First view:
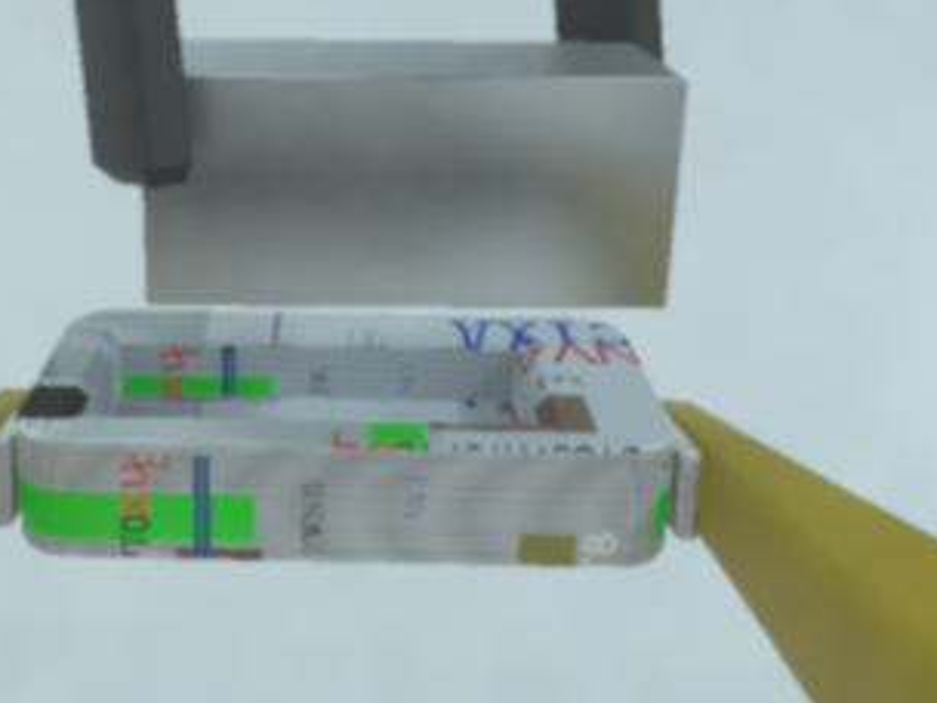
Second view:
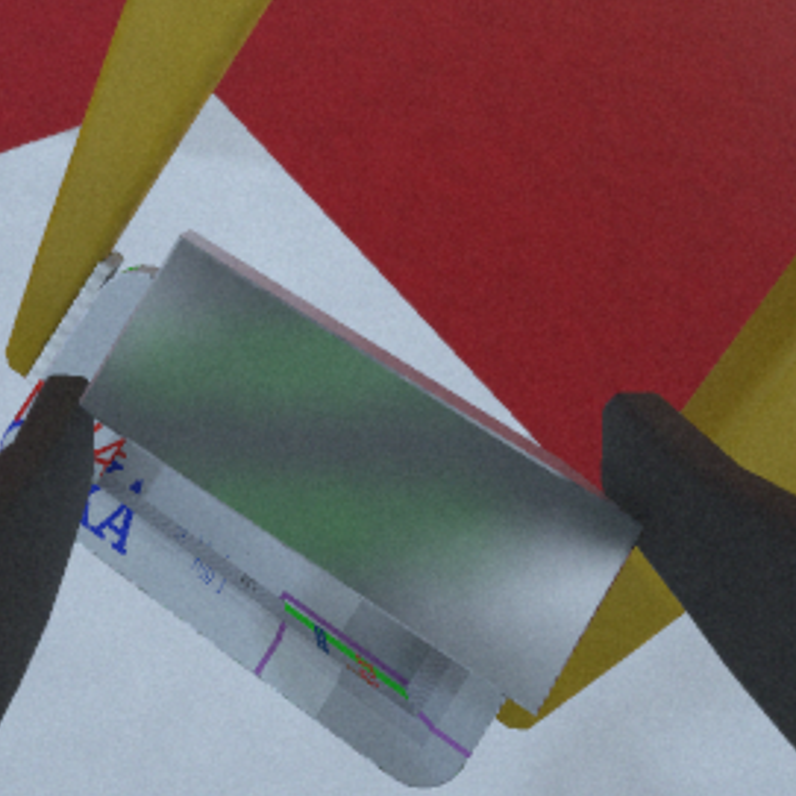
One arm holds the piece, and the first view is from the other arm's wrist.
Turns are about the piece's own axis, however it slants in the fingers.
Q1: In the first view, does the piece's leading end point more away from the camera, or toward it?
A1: away

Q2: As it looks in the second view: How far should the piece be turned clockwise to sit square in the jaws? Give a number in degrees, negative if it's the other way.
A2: -31

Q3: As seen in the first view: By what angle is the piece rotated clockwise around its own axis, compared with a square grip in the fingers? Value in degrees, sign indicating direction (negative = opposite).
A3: 31

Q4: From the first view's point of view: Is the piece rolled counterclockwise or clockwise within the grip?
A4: clockwise
